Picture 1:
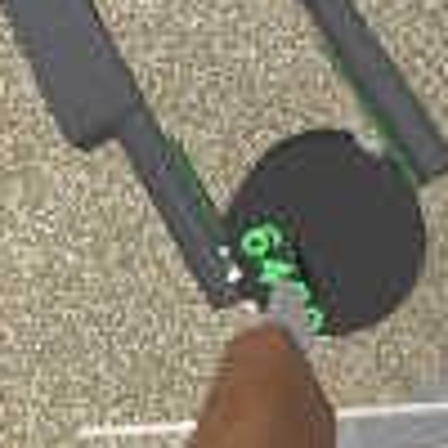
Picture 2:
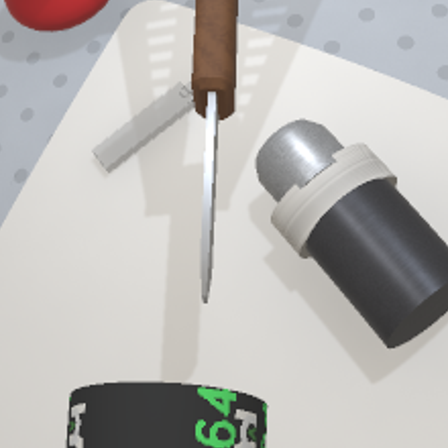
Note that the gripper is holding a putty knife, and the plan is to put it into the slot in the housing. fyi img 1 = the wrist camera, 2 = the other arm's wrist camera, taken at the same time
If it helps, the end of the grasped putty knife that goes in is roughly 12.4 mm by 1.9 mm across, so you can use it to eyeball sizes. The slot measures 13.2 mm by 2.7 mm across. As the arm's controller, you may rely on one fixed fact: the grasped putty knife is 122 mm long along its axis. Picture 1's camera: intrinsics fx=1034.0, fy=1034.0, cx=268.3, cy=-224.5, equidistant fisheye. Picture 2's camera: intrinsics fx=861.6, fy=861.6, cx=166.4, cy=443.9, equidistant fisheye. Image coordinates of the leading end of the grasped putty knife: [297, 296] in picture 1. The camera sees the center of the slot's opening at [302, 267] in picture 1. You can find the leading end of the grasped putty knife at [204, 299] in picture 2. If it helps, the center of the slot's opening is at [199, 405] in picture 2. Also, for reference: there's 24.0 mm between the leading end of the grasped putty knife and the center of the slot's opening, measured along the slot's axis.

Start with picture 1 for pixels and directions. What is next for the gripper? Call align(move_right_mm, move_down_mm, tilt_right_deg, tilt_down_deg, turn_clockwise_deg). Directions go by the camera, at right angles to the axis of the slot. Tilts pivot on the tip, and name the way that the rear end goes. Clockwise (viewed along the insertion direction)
align(0.1, 0.0, 0, 0, 0)

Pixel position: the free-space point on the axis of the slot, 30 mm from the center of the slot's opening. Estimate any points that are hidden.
[296, 304]

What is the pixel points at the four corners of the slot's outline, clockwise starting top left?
[282, 243], [294, 237], [322, 292], [310, 297]

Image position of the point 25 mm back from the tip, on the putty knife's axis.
[290, 333]

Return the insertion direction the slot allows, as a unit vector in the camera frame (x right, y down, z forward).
[0.07, 0.25, 0.97]

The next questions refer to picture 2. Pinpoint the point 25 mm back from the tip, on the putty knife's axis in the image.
[209, 197]

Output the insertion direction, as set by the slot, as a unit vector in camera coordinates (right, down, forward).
[-0.06, 0.99, -0.13]

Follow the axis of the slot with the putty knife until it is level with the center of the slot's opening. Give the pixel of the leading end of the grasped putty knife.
[199, 405]

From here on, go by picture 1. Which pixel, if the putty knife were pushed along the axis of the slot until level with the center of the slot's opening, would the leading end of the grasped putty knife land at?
[302, 268]
